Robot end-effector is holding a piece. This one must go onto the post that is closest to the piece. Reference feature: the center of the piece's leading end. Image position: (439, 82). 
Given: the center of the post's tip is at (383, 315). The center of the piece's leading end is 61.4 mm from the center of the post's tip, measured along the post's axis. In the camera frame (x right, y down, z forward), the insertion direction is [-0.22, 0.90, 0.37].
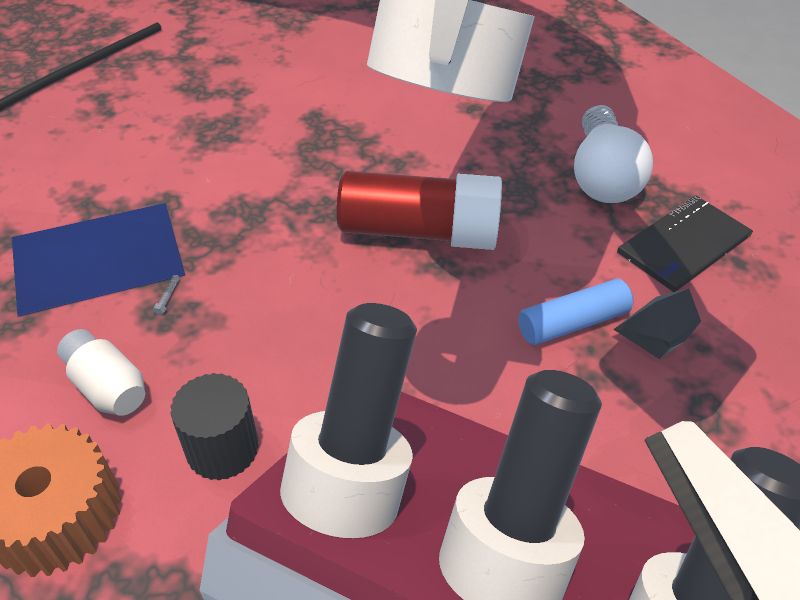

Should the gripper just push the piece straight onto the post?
Yes. It's lined up and straight, so push it straight on.
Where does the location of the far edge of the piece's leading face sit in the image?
(440, 75)
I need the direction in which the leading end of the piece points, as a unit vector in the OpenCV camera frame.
[-0.22, 0.90, 0.37]
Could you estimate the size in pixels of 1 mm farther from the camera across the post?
1.5
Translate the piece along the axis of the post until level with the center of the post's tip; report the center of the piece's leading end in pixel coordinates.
(383, 315)
